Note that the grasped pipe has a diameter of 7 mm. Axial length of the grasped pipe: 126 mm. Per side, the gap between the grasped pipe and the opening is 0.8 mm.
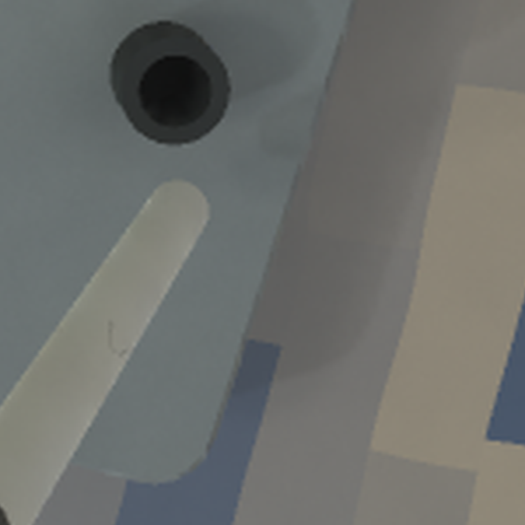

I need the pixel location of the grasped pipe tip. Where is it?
(178, 210)
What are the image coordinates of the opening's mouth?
(175, 91)
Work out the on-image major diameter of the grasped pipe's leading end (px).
61 px
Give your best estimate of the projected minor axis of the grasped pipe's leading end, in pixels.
57 px
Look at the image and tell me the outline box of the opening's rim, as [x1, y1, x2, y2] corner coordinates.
[138, 55, 211, 126]
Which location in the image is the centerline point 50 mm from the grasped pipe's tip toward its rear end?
(93, 342)
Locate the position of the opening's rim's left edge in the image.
(138, 91)
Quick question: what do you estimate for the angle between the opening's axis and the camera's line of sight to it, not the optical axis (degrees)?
14 deg
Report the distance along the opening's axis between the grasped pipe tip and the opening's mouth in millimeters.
Hard to tell when looking along the axis: roughly 0 to 24 mm. A side view would settle it.
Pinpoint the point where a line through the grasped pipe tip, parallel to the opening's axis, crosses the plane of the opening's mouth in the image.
(174, 203)
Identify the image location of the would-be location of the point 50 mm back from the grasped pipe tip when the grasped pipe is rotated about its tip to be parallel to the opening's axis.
(258, 352)
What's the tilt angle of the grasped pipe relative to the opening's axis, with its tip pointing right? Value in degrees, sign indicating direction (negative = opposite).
17
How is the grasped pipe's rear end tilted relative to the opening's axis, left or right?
Left
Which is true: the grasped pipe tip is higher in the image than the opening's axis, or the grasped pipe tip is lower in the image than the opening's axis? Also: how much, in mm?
Lower, 13 mm
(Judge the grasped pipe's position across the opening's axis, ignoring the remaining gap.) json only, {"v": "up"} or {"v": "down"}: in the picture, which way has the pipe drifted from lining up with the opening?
{"v": "down"}
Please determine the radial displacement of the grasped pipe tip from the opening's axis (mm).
13 mm
